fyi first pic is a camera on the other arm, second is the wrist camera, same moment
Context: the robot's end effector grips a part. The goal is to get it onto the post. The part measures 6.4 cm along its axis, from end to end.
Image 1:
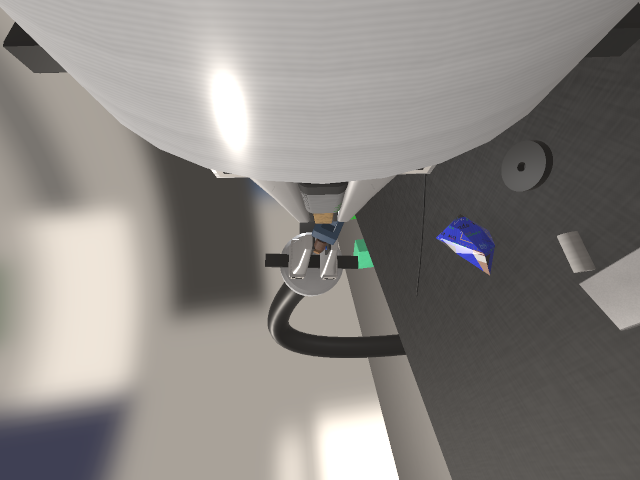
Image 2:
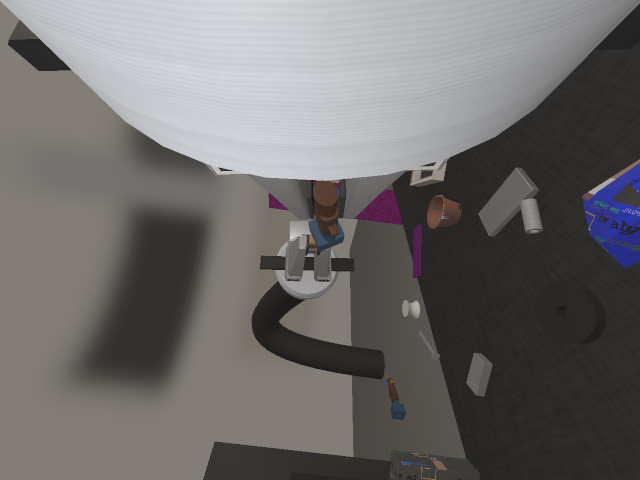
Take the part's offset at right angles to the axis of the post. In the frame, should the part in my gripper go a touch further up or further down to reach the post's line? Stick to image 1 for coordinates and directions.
down

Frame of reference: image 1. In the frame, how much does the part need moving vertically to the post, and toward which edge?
3 mm, toward the bottom edge

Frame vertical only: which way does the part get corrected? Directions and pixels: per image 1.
Toward the bottom

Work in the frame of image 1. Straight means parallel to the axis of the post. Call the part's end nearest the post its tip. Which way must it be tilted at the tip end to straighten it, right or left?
left

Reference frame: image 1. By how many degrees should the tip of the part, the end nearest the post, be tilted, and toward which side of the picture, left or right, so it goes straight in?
8° to the left

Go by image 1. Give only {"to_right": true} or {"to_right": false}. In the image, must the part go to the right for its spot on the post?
{"to_right": false}

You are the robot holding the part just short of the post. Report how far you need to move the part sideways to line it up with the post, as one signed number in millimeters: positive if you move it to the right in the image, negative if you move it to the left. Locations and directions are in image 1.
-4 mm

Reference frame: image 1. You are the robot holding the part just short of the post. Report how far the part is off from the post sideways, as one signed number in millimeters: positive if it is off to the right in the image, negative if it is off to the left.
+4 mm

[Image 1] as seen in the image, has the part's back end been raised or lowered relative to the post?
it's been lowered.

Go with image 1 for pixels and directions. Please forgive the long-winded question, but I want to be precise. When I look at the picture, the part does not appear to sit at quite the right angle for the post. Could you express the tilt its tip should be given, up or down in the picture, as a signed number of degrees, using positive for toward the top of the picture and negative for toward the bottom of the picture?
-10°

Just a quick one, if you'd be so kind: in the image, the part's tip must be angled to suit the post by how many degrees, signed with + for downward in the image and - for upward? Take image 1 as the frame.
+10°
